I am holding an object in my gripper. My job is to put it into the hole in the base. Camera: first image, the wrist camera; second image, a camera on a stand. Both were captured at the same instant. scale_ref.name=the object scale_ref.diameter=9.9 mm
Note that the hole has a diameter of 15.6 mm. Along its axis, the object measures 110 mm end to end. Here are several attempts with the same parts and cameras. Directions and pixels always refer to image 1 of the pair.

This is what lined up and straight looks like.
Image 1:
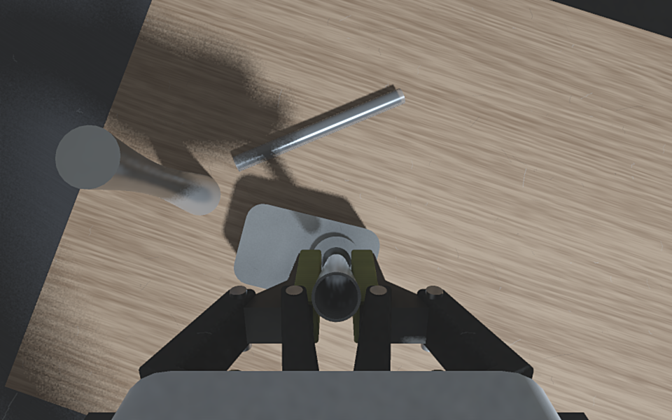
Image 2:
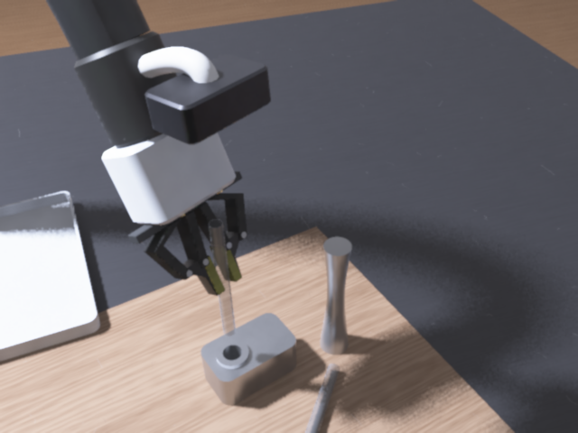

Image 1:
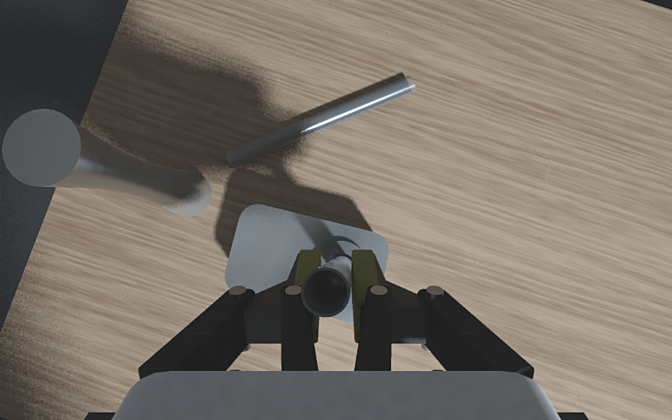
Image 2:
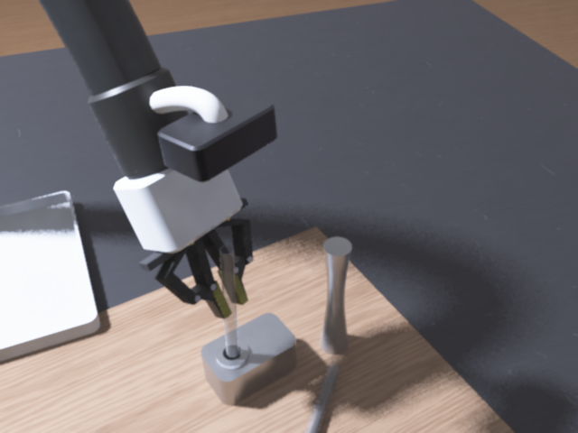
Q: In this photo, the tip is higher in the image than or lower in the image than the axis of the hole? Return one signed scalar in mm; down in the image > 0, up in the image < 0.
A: -1.4

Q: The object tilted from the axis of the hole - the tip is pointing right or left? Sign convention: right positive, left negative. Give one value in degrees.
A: 2.5

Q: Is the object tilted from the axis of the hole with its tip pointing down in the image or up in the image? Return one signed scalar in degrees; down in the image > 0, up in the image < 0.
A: 0.9
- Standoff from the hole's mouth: 1.9 mm

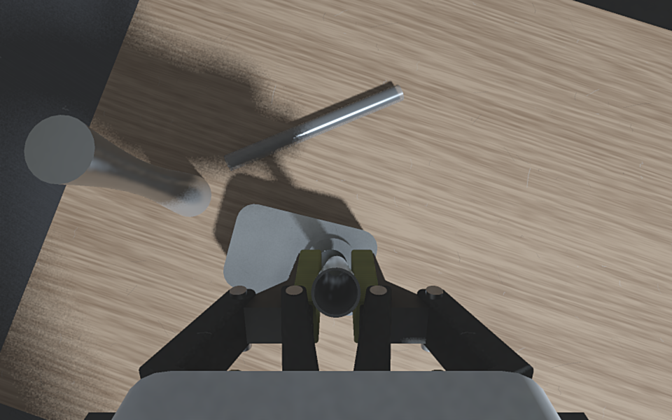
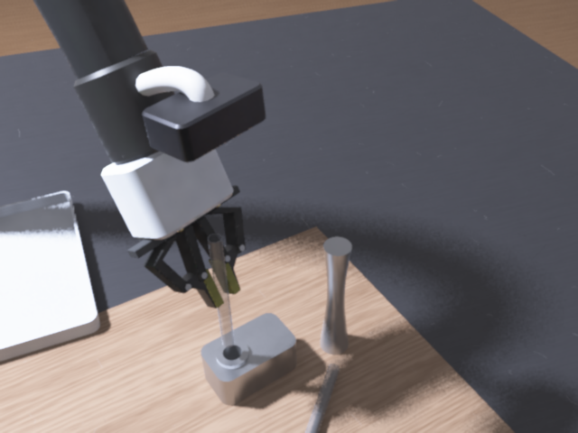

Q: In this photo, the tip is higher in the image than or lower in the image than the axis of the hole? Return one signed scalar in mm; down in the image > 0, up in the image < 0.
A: 0.1

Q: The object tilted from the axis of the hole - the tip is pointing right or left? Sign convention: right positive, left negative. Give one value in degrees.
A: 0.1

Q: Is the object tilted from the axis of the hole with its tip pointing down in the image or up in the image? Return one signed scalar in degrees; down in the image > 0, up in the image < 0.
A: 0.0
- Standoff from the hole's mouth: 15.1 mm

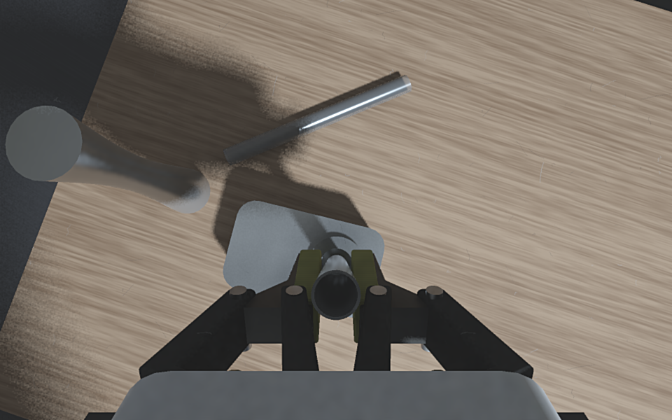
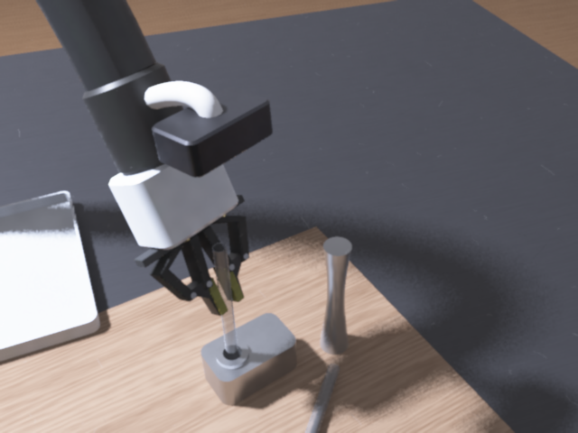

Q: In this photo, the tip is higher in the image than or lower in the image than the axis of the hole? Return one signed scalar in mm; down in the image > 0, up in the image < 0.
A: 0.1

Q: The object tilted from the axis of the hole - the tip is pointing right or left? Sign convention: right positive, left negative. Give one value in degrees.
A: 0.1

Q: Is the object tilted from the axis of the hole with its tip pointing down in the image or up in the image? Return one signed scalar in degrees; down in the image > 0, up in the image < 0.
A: 0.4
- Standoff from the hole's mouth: 5.1 mm

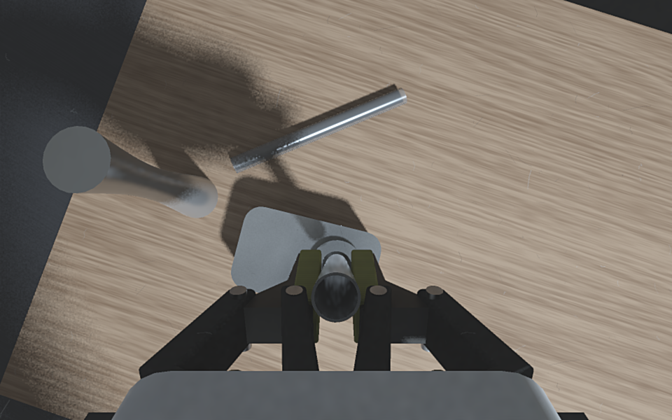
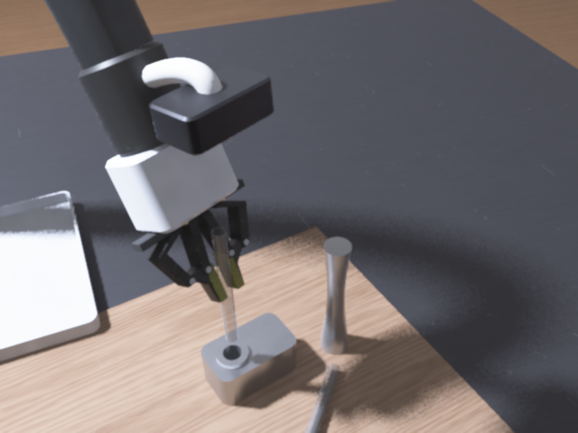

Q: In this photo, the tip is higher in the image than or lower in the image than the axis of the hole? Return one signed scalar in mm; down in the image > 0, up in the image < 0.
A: -2.0

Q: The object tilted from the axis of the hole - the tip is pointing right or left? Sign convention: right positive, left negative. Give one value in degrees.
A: 0.0

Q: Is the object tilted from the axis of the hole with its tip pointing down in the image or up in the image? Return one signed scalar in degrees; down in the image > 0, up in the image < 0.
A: 0.0
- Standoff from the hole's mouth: 20.5 mm
